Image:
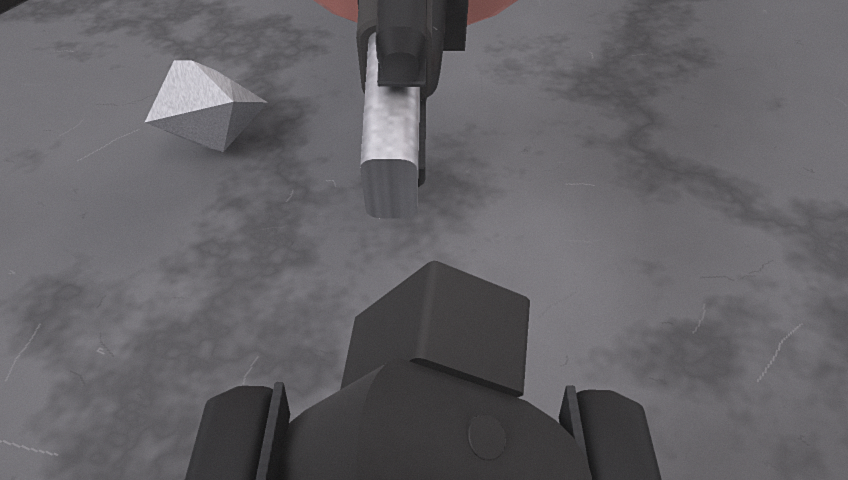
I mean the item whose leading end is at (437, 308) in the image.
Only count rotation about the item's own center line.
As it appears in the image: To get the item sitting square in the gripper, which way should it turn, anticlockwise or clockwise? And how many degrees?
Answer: anticlockwise, 29°
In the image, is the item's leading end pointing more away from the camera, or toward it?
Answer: away
